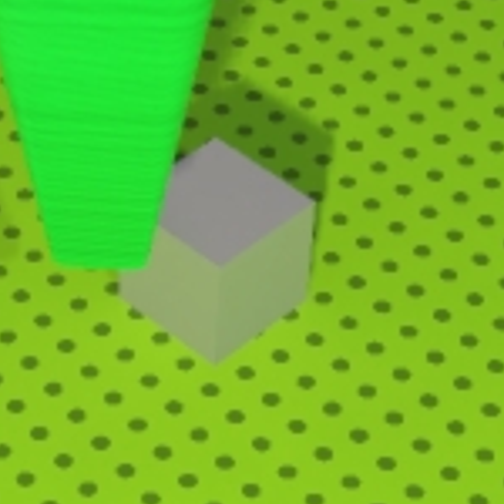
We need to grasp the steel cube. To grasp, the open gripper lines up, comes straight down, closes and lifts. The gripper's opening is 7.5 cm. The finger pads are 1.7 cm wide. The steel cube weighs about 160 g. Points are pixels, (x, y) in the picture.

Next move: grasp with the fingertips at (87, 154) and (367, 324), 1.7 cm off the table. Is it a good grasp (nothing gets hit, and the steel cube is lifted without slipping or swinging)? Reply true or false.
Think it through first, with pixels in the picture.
Way in: clear.
The fingers overlap it by 1.0 cm from their tips.
Width at the pads: 2.7 cm
Once gripped, the pads press on it head-on.
Weight: about 160 g
Center of mass: (215, 250), 0.2 cm horizontally from the middle of where it's gripped
The pads can hold that.
Answer: true
